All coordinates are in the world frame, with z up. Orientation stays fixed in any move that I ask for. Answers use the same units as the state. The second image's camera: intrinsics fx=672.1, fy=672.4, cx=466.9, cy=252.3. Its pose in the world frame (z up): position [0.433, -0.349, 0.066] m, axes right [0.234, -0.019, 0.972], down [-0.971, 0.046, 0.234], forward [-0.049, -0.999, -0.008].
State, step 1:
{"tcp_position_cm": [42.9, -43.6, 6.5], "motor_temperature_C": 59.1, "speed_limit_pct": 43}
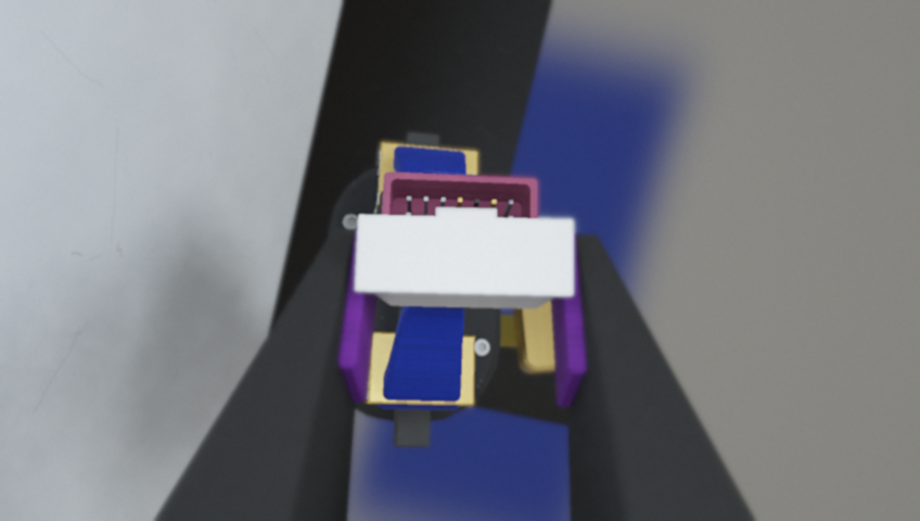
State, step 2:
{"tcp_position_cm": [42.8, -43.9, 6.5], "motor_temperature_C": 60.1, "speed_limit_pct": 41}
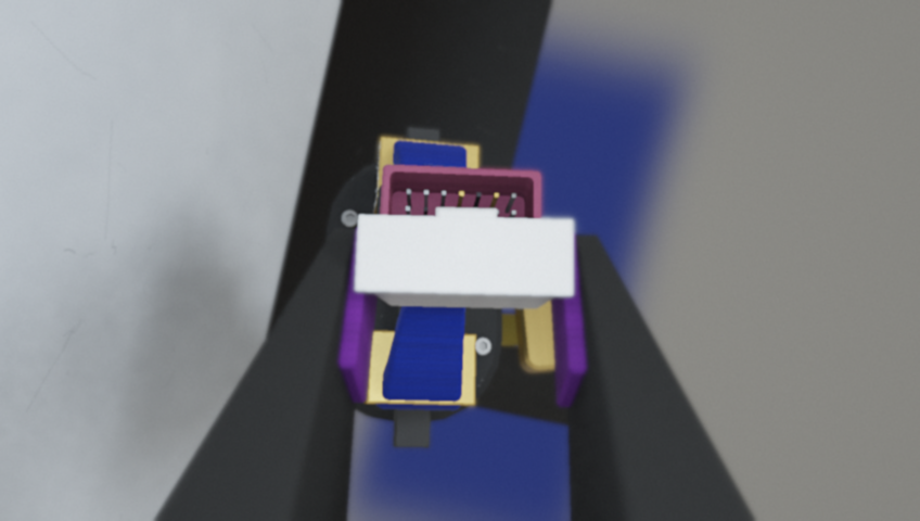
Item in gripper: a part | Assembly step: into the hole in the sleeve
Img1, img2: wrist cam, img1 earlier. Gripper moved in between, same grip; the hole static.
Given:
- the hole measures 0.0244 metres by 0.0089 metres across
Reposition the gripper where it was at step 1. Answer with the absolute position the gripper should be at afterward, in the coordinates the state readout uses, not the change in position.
[42.9, -43.6, 6.5]

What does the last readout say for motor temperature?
60.1 C

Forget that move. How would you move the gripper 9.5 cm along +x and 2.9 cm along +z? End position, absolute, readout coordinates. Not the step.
[52.3, -43.9, 9.4]
